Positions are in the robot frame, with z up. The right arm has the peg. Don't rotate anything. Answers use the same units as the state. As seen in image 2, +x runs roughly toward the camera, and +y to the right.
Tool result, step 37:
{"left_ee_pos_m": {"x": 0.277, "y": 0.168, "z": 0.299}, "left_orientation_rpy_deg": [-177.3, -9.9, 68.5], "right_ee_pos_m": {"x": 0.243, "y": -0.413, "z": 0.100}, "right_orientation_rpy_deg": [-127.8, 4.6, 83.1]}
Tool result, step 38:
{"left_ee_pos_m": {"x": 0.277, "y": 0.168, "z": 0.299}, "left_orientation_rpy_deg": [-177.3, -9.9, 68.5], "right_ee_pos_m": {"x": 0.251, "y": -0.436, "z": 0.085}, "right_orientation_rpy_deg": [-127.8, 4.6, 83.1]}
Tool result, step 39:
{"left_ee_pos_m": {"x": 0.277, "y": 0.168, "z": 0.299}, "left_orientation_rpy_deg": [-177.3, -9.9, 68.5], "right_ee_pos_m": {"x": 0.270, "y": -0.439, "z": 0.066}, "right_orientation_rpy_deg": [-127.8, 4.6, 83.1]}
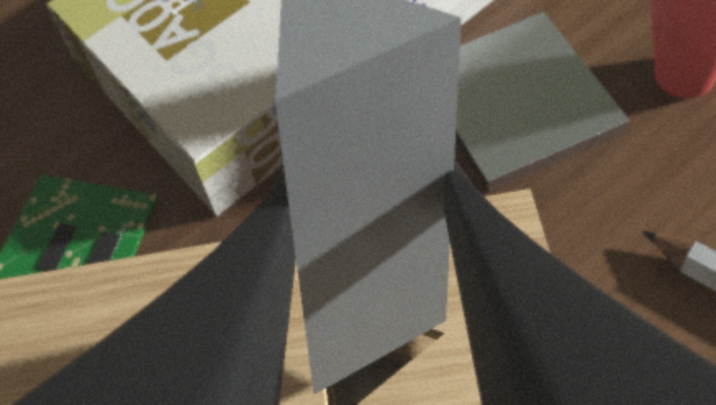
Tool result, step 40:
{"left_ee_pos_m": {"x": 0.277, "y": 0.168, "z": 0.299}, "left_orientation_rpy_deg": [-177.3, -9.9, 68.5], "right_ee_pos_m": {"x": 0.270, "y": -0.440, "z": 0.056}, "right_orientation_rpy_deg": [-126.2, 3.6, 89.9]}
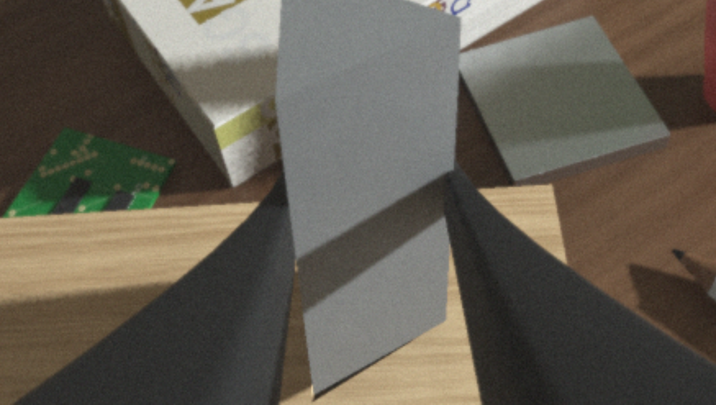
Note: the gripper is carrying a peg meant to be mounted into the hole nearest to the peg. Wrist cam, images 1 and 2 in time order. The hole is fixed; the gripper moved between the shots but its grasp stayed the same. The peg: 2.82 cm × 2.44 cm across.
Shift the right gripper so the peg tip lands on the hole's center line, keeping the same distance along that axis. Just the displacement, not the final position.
{"x": -0.001, "y": -0.001, "z": 0.000}
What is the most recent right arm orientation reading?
[-126.2, 3.6, 89.9]
